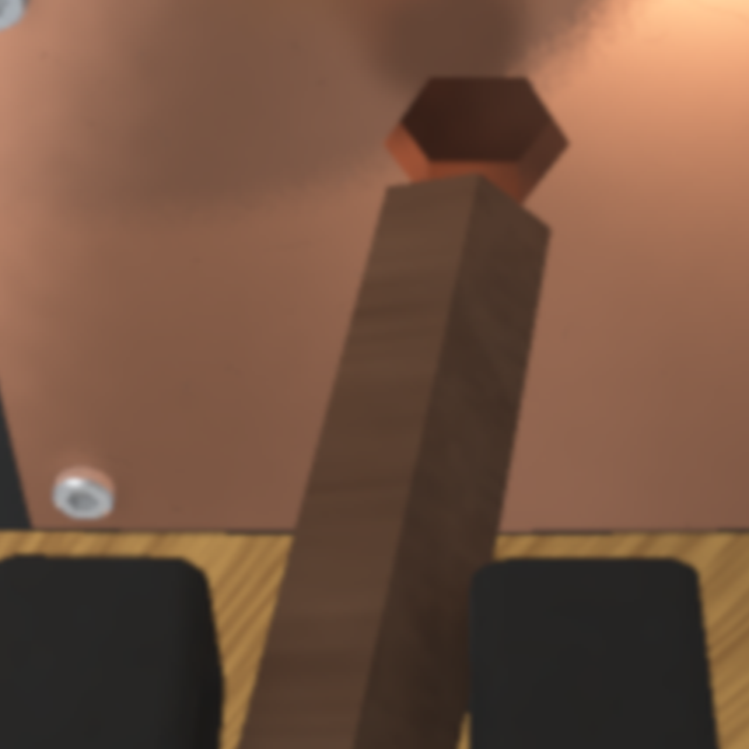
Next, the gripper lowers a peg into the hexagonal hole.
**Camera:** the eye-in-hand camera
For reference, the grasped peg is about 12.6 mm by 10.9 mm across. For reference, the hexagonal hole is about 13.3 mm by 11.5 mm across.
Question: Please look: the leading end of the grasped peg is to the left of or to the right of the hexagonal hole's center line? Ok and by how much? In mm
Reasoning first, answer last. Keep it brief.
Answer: Tip at (460, 240), hexagonal hole at (477, 143)
Gap along the axis ≈ 11.5 mm
Pushed straight in, it lands at (457, 134)
Its miss has a component of 19.6 px left
Scale that way ≈ 14.16 px/mm
Offset = 19.6 / 14.16 = 1.4 mm
Answer: Left, 1.4 mm
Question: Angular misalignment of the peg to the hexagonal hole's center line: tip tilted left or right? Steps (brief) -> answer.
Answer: Tip at (460, 240)
30 mm back along its center line: (374, 622)
If it were straight, that would be at (469, 605)
The difference has a component of 96.1 px left
At about 18.51 px/mm, that's 96.1 / 18.51 = 5.2 mm
Its back end leans asin(5.2 / 30) = 10° that way, so its tip points right
Answer: Right
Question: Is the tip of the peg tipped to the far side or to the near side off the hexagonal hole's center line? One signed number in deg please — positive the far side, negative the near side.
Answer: -4
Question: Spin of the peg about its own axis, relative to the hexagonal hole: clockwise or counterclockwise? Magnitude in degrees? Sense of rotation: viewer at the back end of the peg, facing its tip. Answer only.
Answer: Counterclockwise, 19 degrees
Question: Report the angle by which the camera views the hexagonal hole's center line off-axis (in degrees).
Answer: 37 degrees
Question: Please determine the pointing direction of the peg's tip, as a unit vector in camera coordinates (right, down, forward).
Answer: [0.17, -0.72, 0.67]
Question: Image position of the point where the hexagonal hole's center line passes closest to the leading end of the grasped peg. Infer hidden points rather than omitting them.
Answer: (481, 249)
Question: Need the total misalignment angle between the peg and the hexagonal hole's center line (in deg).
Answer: 11 degrees
